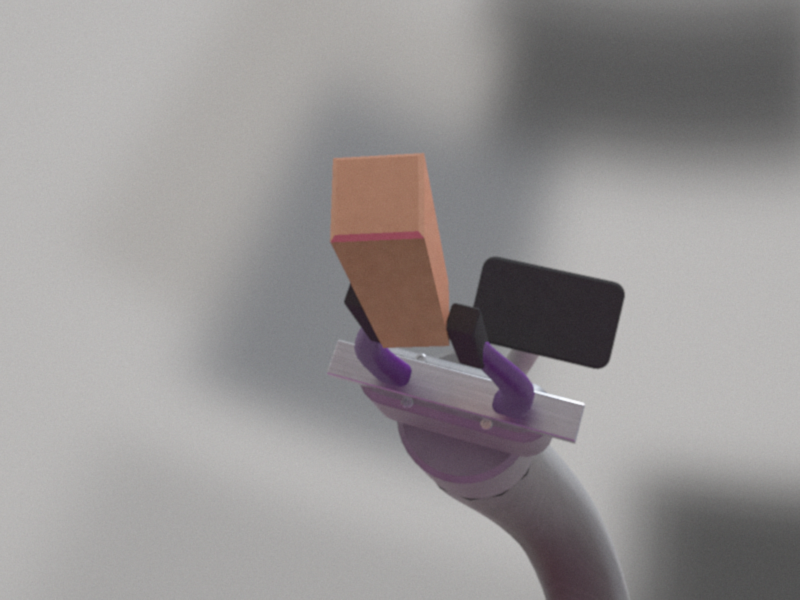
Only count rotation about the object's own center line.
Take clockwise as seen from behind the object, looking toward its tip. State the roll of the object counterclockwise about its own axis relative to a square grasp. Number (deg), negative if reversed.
-17
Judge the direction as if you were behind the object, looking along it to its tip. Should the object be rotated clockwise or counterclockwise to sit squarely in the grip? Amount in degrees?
Counterclockwise, 17 degrees
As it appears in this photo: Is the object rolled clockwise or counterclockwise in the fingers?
Counterclockwise
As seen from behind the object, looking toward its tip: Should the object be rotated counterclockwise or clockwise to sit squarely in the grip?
Counterclockwise
